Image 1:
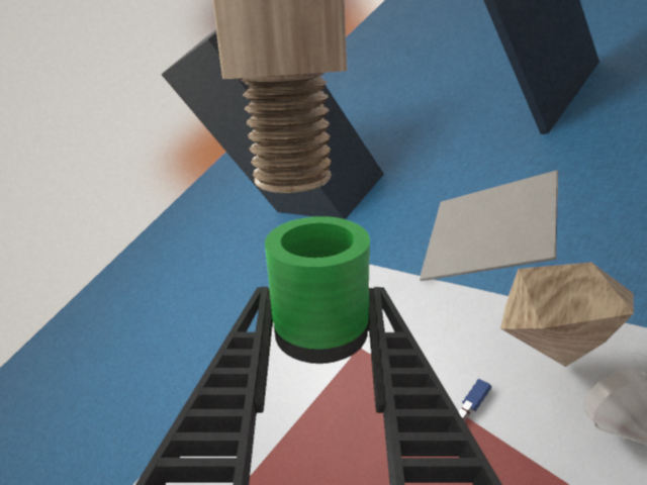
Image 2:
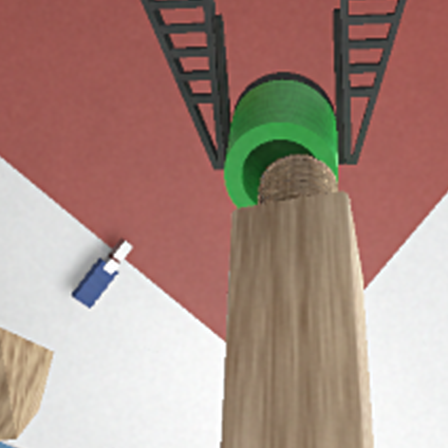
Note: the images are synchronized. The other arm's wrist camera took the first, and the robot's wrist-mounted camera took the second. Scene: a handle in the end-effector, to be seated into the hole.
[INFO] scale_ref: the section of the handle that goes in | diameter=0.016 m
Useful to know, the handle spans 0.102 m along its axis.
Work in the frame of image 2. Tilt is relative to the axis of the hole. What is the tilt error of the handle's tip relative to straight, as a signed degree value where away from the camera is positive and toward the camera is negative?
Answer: -1.9°
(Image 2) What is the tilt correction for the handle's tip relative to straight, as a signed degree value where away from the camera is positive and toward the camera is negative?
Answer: +1.9°
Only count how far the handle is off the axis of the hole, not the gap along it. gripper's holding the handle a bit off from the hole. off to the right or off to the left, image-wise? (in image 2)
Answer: to the right
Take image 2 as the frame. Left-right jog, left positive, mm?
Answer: 3.6 mm
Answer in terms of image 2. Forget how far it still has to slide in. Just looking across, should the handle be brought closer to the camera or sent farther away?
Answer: farther away
